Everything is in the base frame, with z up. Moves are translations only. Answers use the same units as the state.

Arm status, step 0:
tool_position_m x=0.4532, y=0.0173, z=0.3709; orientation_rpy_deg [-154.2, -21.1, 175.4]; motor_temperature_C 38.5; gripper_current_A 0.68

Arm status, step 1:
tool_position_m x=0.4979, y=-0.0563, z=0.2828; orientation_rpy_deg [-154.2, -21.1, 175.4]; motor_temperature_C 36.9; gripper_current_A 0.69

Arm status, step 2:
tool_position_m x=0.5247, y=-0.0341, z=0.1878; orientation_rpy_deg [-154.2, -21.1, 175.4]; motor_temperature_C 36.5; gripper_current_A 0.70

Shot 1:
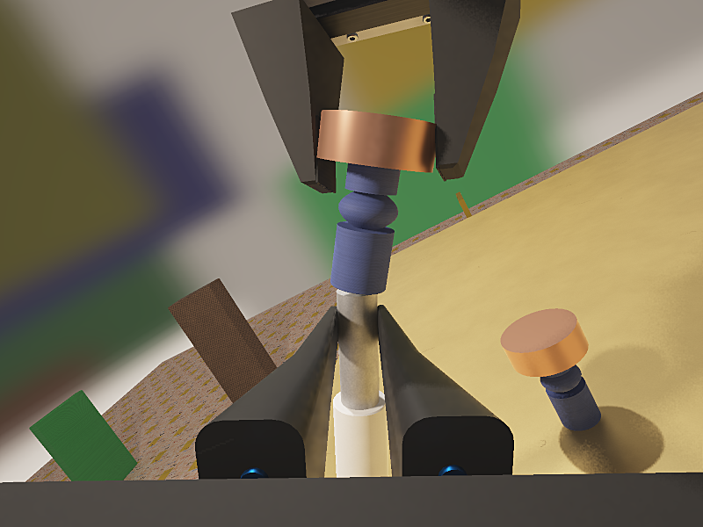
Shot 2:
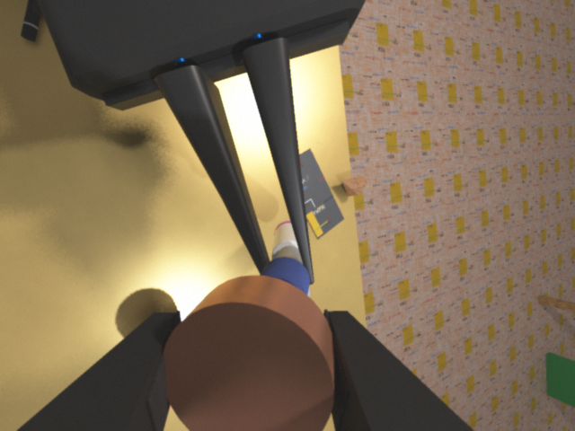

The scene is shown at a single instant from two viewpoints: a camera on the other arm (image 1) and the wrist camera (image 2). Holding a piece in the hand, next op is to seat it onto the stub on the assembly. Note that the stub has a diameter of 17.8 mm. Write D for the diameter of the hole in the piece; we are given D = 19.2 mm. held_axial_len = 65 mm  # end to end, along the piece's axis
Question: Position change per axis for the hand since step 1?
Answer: x=0.0268, y=0.0222, z=-0.0950

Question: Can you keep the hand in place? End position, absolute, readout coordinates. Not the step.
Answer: x=0.5247, y=-0.0341, z=0.1878

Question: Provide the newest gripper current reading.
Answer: 0.70 A
